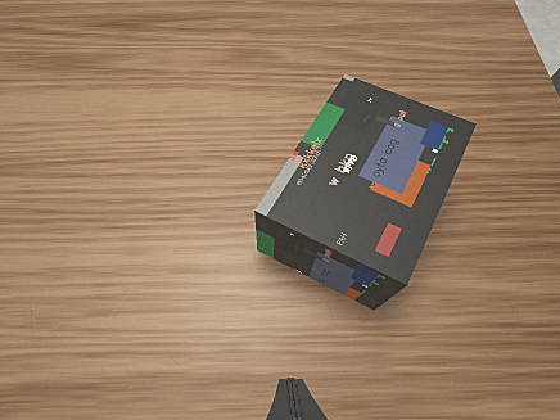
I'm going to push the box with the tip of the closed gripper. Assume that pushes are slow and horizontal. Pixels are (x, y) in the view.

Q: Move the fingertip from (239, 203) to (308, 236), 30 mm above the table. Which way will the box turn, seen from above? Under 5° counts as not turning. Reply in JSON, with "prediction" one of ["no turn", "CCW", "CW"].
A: {"prediction": "CCW"}
